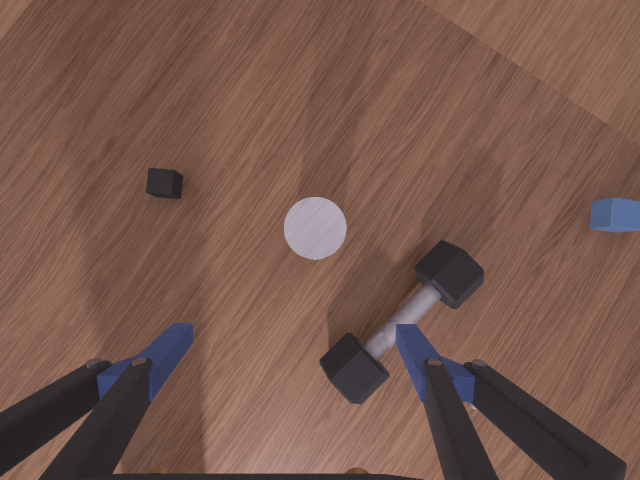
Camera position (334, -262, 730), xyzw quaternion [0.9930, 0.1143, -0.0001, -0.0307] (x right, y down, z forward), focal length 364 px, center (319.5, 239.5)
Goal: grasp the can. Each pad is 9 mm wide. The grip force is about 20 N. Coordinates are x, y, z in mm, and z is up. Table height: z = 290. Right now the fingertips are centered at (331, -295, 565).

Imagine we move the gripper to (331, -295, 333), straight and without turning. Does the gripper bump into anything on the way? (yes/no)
no

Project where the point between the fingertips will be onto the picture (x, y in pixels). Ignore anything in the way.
(308, 291)

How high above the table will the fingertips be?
43 mm

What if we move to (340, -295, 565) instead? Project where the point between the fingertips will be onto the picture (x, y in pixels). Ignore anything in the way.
(314, 337)

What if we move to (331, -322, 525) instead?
(287, 367)

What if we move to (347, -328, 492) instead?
(313, 366)

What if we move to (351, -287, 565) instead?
(341, 325)
